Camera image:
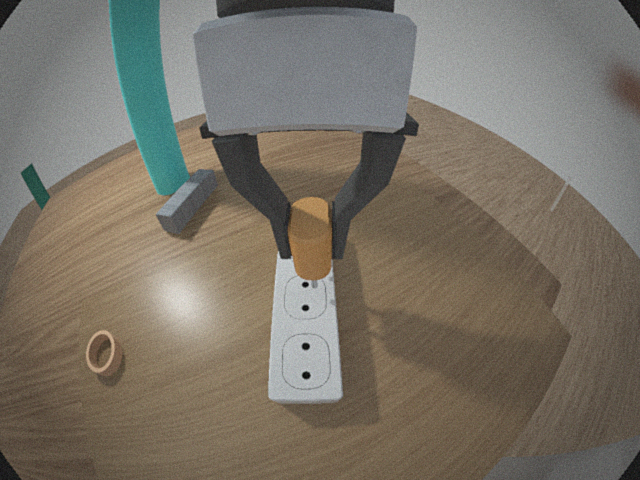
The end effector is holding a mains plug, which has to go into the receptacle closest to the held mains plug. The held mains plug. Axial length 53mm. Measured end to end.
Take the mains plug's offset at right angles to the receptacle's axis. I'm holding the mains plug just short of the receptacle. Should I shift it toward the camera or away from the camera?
I should shift it toward the camera.
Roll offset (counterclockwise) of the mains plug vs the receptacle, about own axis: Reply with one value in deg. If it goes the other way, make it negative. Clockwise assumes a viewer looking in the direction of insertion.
-2
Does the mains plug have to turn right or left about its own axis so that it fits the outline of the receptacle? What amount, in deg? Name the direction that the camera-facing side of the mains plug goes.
Right, 2°
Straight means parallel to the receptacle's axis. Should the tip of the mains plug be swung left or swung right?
It should be swung left.
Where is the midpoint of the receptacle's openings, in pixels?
(305, 295)
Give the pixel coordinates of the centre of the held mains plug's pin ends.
(314, 274)
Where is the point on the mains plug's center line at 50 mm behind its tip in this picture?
(310, 220)
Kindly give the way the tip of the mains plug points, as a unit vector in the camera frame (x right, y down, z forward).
[0.03, 0.68, 0.73]
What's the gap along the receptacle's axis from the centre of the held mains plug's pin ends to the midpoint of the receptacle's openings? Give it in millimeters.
11 mm
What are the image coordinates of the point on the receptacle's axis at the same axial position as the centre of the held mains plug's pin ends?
(304, 287)
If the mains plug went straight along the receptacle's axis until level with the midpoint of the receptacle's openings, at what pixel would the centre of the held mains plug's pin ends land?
(315, 283)
